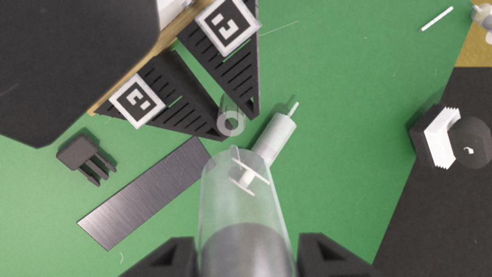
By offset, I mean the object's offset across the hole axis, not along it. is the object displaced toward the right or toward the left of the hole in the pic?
toward the right
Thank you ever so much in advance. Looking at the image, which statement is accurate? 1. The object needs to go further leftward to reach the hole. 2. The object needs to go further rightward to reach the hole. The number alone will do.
1
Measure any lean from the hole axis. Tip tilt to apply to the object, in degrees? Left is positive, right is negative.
-4°
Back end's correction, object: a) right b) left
b
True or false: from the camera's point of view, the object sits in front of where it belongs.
False
